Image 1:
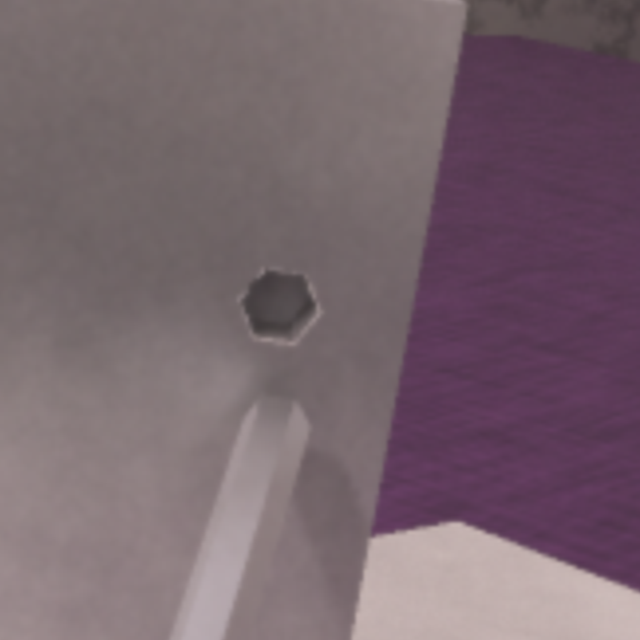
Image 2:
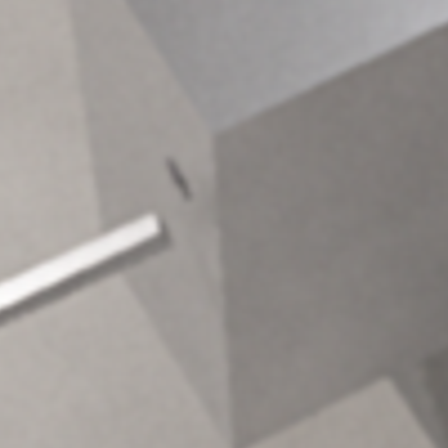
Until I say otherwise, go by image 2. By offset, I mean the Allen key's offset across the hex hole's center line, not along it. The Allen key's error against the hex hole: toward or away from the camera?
Away

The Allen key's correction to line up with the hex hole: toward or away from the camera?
Toward

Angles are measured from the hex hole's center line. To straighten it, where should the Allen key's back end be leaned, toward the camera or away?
It should be leaned toward the camera.

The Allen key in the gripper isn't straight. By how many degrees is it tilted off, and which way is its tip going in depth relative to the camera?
20°, tip toward the camera

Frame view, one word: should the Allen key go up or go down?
up

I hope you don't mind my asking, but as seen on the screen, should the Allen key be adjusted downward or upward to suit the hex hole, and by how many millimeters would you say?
Upward, 4.0 mm
